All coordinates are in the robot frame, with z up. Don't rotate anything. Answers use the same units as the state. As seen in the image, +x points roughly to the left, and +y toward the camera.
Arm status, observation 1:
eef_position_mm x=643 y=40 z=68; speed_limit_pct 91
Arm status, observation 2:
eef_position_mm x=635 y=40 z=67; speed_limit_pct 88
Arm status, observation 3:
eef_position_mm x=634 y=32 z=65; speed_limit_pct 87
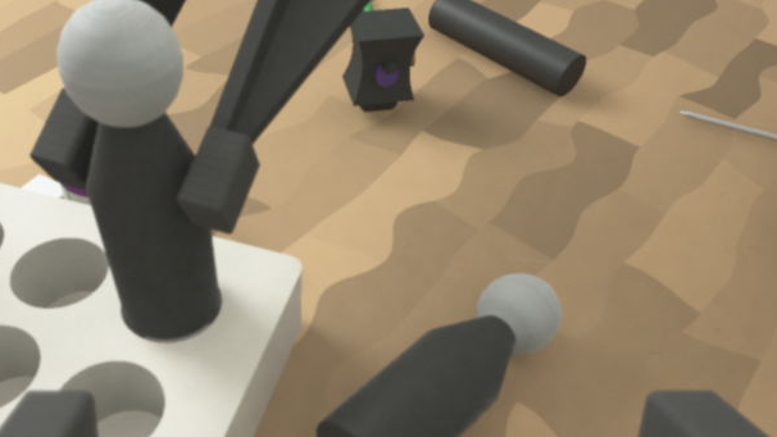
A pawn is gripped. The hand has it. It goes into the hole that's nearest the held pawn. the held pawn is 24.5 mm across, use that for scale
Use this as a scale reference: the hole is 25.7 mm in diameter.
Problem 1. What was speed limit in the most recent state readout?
87%
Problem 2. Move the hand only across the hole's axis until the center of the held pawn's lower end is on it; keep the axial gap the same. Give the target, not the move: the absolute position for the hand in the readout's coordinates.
x=634 y=32 z=65
